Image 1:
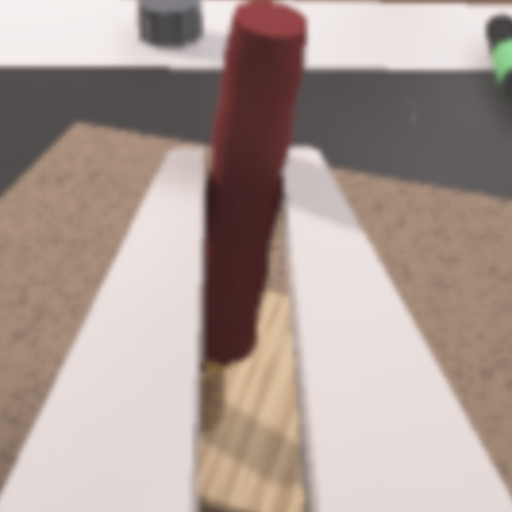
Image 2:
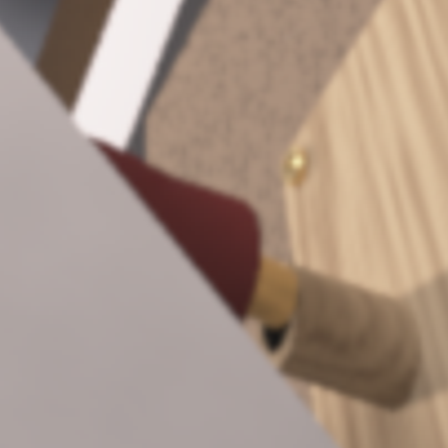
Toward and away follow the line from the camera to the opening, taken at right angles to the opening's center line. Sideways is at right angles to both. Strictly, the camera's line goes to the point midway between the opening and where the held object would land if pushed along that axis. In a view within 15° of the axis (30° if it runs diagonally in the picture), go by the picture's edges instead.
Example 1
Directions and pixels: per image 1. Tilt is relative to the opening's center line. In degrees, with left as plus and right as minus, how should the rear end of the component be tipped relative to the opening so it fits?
+7.6°
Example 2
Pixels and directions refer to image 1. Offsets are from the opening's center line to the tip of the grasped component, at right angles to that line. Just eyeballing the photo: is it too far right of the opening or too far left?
It's too far right.
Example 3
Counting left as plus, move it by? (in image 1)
3.2 mm
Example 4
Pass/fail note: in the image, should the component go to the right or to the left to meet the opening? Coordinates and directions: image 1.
To the left
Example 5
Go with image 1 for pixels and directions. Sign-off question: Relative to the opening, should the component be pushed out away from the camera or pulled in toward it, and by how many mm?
Out away from the camera, 2.2 mm
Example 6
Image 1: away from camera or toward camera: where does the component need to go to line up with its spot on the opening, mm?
away from camera, 2.2 mm
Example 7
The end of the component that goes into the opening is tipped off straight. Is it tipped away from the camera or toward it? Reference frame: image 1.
away
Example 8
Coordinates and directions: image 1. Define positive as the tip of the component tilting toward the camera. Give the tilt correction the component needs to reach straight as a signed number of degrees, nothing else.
5.2
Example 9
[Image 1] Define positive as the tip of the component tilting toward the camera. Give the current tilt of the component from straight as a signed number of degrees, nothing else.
-5.2
